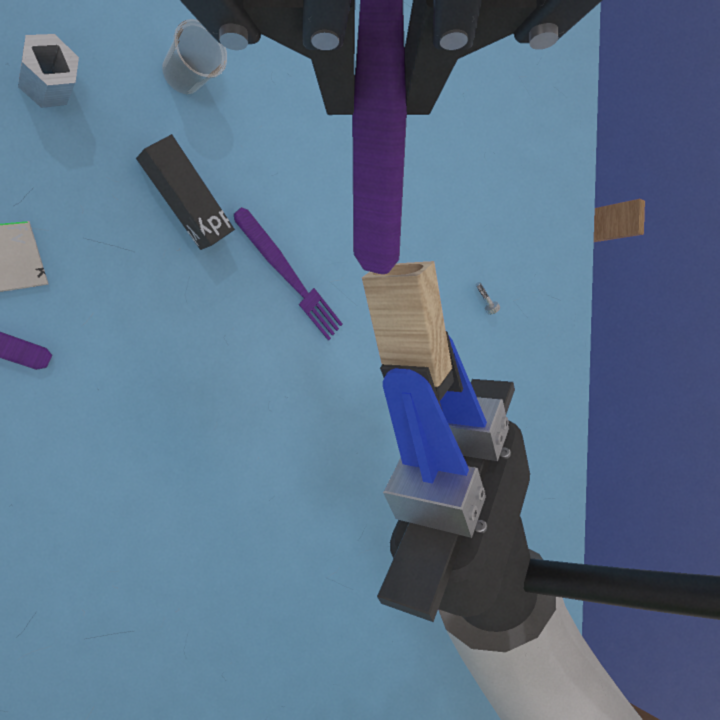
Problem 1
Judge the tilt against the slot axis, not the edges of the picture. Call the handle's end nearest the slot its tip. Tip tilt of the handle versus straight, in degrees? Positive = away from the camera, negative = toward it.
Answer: +11°
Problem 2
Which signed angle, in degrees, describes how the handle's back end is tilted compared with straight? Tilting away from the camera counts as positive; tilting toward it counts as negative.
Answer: -11°
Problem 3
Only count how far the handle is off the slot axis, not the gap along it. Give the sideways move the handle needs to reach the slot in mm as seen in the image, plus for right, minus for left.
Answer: +6.0 mm
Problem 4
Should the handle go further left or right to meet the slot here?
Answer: right
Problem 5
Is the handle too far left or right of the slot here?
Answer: left
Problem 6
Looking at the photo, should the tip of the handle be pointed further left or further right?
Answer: It should be pointed further right.
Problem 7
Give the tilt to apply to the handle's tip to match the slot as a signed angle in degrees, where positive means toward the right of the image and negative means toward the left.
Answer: +12°
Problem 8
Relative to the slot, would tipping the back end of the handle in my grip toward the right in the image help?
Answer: No
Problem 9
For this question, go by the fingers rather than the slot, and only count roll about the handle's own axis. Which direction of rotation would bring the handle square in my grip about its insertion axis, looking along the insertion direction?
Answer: Counterclockwise
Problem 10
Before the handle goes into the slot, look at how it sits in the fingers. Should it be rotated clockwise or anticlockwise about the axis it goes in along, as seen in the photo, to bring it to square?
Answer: It should be rotated anticlockwise.
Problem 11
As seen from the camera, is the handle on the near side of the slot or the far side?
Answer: near
